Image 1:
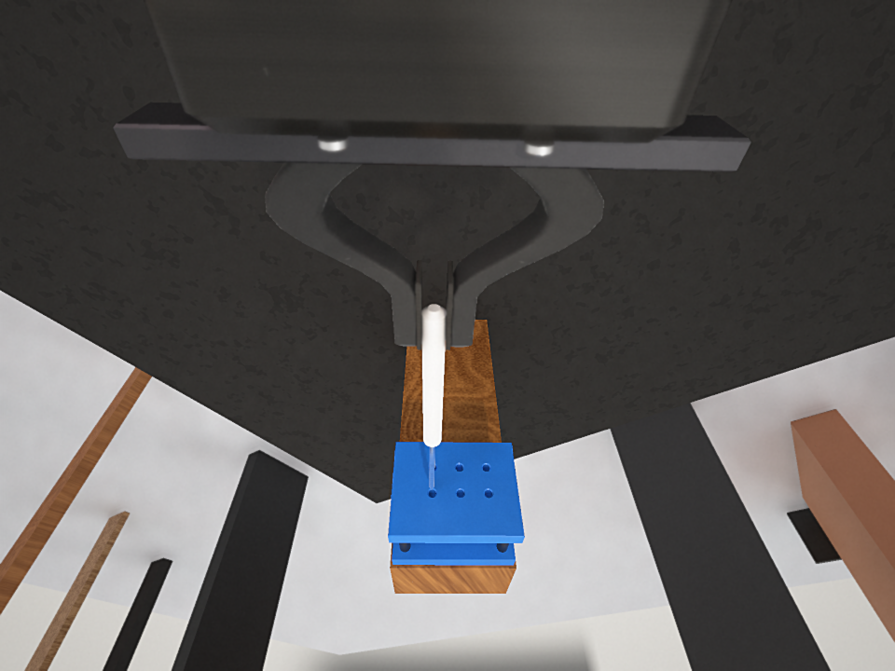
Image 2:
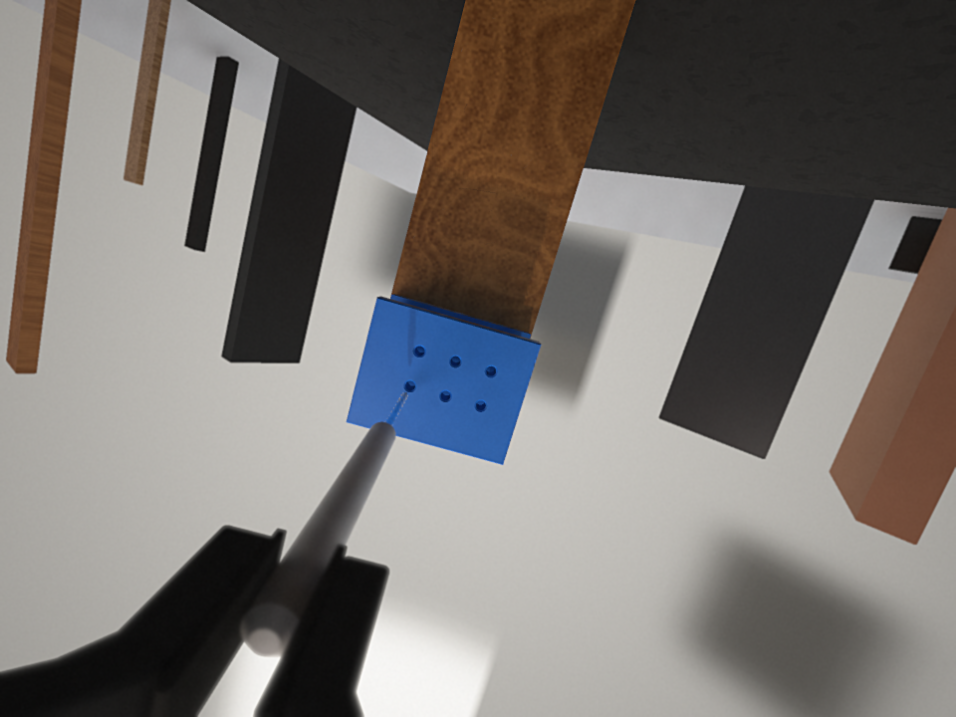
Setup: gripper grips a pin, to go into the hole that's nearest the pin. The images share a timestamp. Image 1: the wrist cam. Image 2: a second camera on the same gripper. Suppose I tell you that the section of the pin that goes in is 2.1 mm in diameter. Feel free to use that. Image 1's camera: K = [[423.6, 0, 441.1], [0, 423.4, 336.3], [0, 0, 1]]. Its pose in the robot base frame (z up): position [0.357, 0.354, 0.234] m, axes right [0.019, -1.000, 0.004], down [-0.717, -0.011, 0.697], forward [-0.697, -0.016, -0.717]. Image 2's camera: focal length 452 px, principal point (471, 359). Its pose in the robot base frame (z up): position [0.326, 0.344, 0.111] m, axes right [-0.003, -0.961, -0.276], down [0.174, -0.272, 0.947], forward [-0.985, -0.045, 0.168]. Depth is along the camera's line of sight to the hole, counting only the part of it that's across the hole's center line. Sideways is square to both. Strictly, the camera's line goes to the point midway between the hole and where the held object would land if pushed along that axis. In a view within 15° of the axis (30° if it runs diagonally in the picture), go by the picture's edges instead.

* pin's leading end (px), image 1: (431, 489)
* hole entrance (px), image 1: (432, 492)
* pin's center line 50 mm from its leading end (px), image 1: (432, 421)
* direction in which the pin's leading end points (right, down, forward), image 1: [-0.02, 0.71, 0.70]
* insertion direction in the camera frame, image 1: [-0.02, 0.72, 0.70]
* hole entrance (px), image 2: (410, 386)
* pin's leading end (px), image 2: (406, 392)
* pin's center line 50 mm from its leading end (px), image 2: (372, 452)
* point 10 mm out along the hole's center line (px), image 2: (405, 393)
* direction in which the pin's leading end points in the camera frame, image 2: [0.00, -0.18, 0.98]
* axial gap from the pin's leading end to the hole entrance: 5.1 mm
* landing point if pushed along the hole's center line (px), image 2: (408, 389)
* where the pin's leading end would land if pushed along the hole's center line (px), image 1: (431, 495)
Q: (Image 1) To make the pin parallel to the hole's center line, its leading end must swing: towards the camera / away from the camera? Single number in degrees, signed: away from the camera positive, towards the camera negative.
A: 0
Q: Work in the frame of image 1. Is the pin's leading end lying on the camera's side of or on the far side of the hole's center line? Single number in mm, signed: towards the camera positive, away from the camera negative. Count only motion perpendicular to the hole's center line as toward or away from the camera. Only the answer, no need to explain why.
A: 1.1
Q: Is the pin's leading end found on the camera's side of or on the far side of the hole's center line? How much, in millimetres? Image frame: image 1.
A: camera's side, 1.1 mm
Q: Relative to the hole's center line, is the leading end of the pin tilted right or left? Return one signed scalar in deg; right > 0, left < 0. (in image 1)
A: 0
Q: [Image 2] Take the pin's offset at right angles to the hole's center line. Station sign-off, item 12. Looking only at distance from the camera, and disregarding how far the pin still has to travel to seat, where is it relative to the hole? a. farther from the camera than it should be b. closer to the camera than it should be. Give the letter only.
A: a
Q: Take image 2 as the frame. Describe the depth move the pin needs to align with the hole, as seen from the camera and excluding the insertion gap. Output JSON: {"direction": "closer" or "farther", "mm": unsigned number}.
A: {"direction": "closer", "mm": 1.1}
